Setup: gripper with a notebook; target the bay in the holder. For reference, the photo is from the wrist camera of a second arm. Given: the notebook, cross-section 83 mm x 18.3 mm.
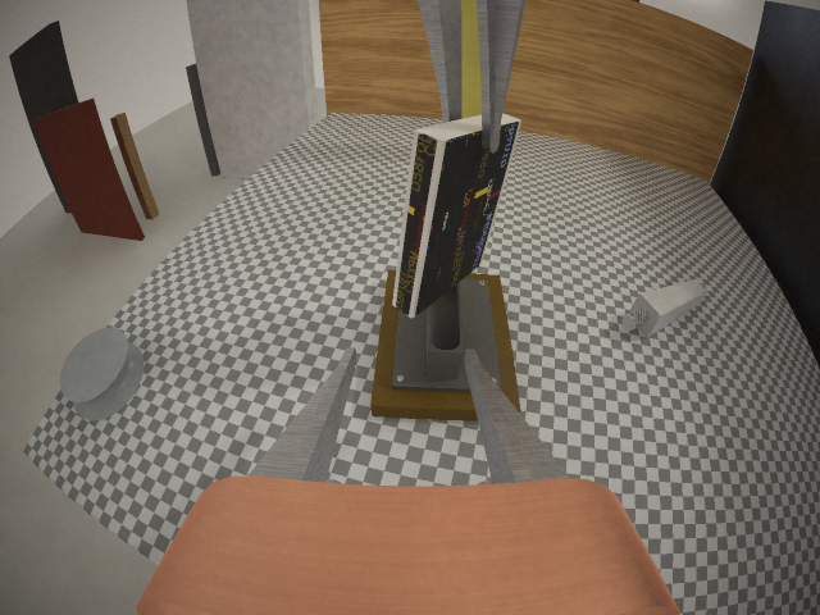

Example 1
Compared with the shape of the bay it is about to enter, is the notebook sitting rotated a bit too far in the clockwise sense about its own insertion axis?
Yes
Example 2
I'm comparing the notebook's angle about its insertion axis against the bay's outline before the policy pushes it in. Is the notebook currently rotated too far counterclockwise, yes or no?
No.
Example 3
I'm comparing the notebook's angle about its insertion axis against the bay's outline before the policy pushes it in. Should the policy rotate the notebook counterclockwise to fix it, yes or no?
Yes.
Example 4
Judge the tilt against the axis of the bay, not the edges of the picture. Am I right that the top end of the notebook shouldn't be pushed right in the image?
Yes
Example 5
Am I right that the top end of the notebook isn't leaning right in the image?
No
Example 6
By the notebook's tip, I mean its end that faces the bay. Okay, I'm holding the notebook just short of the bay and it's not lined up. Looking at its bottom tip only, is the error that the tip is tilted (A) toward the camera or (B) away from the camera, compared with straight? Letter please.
A
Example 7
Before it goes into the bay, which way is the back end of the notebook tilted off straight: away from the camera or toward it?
The back end is tilted 1.8° away from the camera.
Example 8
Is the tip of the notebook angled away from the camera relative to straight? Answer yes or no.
no
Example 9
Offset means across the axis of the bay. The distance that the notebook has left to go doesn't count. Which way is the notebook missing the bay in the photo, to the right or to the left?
It's missing it to the left.
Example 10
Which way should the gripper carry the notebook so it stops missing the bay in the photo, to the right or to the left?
It should carry it to the right.
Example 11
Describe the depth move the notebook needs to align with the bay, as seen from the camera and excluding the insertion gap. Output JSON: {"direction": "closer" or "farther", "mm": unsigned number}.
{"direction": "closer", "mm": 5.1}
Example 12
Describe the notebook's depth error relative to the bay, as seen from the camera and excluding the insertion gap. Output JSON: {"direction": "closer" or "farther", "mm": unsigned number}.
{"direction": "farther", "mm": 5.1}
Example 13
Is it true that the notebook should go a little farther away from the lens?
No
